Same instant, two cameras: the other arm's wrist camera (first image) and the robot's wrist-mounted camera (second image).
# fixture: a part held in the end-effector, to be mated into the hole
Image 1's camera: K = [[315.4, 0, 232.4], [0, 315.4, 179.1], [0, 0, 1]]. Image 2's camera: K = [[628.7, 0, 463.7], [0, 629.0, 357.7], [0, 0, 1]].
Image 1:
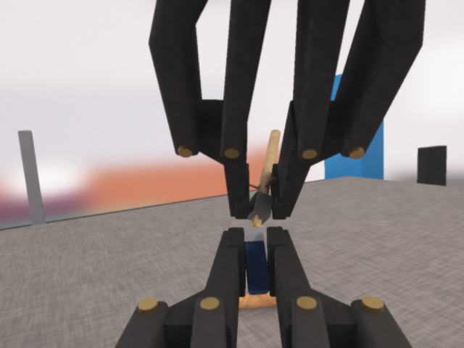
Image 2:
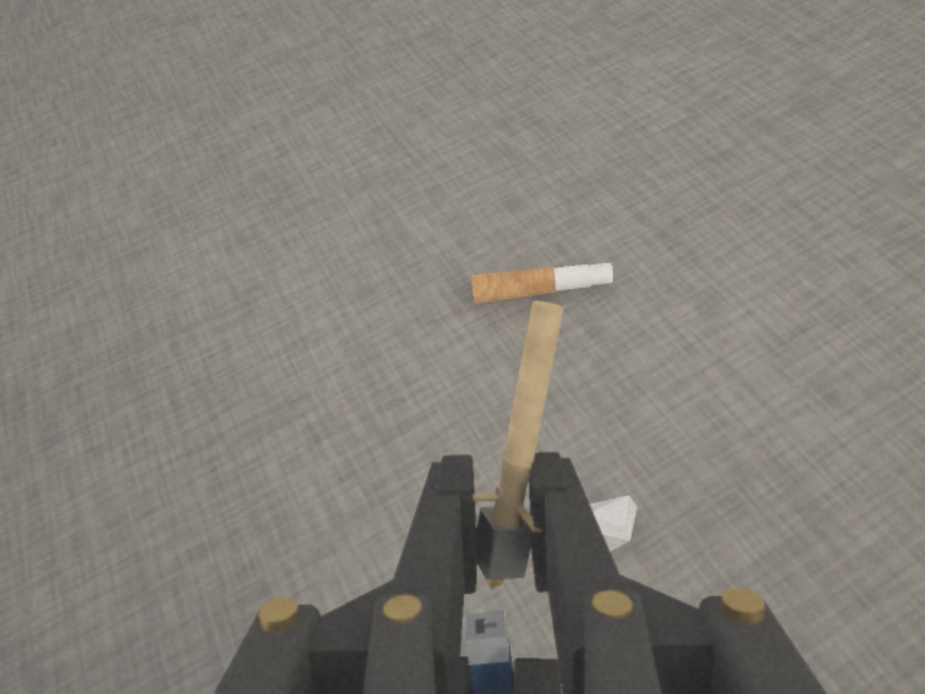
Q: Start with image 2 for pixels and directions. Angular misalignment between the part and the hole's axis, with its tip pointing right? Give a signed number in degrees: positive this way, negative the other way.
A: -17
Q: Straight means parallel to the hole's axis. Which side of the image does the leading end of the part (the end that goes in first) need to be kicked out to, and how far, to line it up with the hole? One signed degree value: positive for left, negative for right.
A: -17°
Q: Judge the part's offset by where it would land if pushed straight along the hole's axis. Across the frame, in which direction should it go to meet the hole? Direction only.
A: left
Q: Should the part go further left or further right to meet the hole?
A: left
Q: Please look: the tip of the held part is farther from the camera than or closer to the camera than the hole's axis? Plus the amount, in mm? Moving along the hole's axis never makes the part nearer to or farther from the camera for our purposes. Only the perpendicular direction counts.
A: Farther, 5 mm
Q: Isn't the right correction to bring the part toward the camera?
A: Yes
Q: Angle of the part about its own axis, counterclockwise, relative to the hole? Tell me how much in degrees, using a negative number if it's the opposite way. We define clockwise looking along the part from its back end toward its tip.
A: 20
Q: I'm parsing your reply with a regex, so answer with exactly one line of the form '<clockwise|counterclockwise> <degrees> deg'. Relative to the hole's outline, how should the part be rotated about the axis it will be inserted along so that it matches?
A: clockwise 20 deg
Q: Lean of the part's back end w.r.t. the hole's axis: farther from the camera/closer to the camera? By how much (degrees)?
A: 0 degrees
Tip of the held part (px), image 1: (256, 226)
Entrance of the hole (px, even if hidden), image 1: (252, 232)
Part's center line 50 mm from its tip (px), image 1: (273, 143)
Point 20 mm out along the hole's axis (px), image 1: (247, 191)
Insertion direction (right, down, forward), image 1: [0.07, 0.82, -0.57]
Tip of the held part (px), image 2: (493, 585)
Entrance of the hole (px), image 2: (485, 625)
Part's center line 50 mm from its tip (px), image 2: (540, 343)
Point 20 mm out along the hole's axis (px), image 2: (471, 533)
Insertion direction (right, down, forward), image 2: [0.14, 0.96, 0.25]
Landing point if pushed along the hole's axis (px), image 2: (497, 606)
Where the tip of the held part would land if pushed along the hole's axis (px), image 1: (257, 237)
